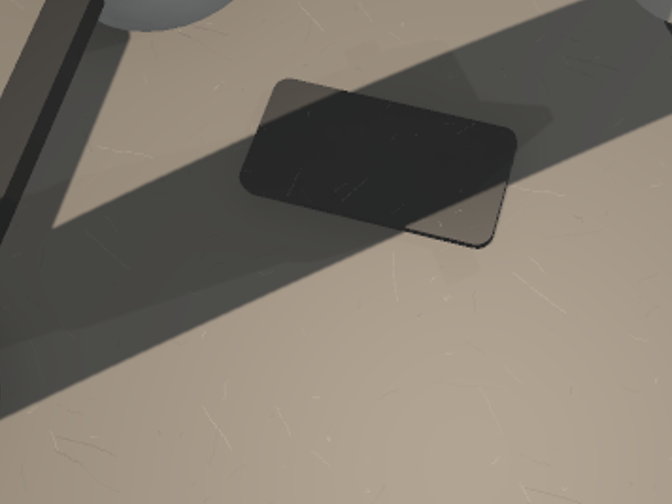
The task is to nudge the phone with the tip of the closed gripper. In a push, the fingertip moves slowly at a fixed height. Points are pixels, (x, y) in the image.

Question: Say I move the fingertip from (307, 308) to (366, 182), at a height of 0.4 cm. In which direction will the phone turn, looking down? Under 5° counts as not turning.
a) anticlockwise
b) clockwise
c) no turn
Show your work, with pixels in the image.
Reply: In the image, it goes mostly up.
The center of mass is at (380, 160).
The push's line passes through the center of mass.
Pushing up, through the center of mass, slides it with almost no turn.
Answer: c
